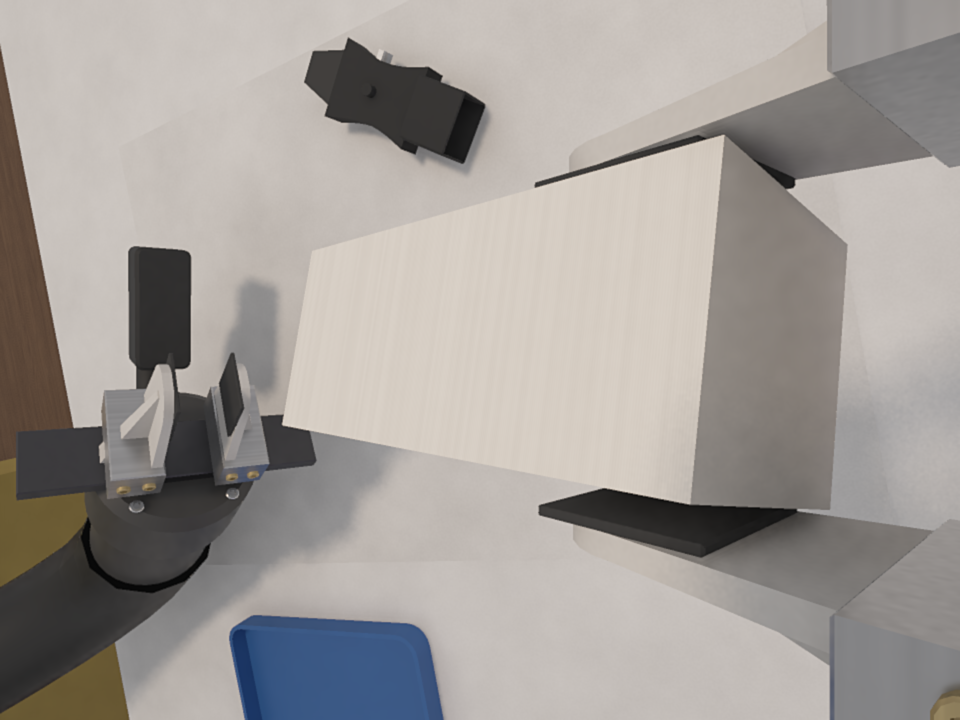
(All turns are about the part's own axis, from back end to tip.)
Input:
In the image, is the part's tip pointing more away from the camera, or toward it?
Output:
Away
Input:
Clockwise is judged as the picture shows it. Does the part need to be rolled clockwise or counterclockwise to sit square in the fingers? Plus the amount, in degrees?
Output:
Counterclockwise, 11 degrees
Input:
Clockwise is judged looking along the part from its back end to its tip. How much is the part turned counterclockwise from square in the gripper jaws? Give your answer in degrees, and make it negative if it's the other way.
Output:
-11
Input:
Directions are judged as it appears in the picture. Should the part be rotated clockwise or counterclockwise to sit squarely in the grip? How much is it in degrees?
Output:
Counterclockwise, 11 degrees
